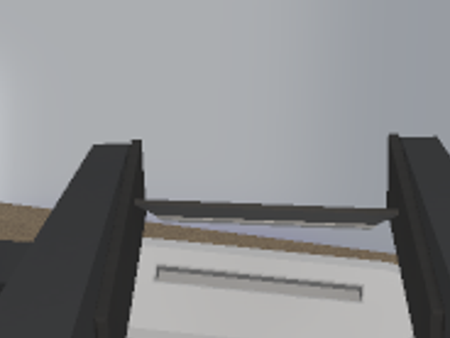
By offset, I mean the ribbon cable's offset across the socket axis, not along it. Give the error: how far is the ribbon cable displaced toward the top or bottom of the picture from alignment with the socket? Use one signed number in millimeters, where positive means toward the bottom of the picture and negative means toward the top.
-6.5 mm

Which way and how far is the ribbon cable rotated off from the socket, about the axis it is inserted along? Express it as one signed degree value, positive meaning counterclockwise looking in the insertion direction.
+3°

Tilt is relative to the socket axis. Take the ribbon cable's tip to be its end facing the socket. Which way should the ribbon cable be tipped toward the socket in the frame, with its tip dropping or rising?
dropping

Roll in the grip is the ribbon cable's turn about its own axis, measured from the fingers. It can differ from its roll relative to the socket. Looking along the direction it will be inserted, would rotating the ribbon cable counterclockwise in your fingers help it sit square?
Yes

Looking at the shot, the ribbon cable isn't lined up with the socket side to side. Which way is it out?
Right
